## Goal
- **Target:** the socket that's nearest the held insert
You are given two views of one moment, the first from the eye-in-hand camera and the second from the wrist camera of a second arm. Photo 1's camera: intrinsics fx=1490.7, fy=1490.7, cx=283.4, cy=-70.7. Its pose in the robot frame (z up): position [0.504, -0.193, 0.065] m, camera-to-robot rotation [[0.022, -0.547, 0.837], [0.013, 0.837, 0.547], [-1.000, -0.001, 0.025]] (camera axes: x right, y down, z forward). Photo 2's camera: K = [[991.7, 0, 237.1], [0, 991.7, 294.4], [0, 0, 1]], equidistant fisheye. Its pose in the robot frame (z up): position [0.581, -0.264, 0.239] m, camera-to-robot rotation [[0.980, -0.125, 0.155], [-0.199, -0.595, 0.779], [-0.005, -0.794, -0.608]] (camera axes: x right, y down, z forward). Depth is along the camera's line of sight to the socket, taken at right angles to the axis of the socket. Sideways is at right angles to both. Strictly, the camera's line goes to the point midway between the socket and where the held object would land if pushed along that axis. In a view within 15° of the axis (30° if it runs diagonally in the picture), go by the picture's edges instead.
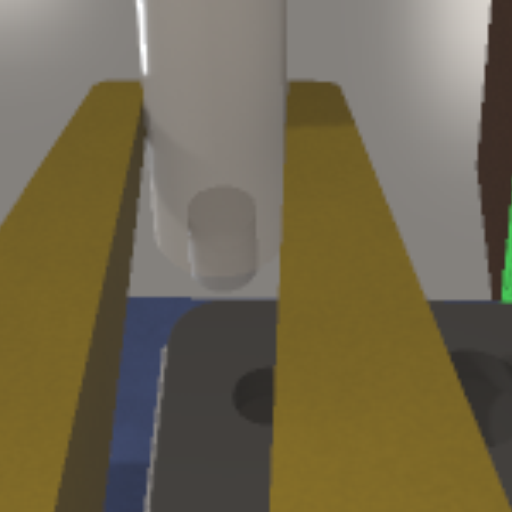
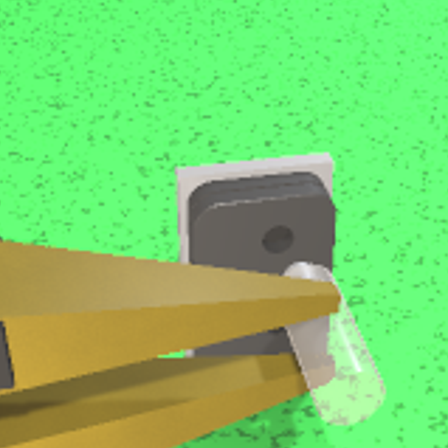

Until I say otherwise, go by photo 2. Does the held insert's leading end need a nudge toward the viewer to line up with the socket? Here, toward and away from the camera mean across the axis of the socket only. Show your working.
Photo 2: leading end at (298,274), socket at (278,239)
Photo 1: leading end at (224,268), socket at (268,395)
Let g be the gap along the axis, d the offset away from photo 2's camera, and s the offset to the right in photo 2
s ≈ 1.5 mm
In photo 2 it looks 10.9 mm out along the axis: 0.6 g + 0.8 d = 10.9
In photo 1 it looks -5.2 mm across the axis (right is positive): 0.96 d - 0.29 s = -5.2
Solving: g = 24.8 mm, d = -5.0 mm
Answer: No
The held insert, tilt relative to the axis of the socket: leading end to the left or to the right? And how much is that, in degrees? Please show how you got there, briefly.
Leading end at (298,274)
50 mm back along its center line: (350,396)
If it were straight, that would be at (350,396)
The difference has a component of 0.0 px to the left
At about 4.21 px/mm, that's 0.0 / 4.21 = 0.0 mm
Its back end leans asin(0.0 / 50) = 0° that way
Answer: 0°
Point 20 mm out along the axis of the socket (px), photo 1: (265,293)
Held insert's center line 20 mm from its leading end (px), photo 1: (218,150)
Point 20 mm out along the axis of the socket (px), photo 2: (294,278)
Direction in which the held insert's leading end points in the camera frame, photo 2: [-0.20, -0.60, 0.78]
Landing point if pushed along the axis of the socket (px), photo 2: (277,225)
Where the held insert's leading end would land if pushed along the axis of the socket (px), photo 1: (230,397)
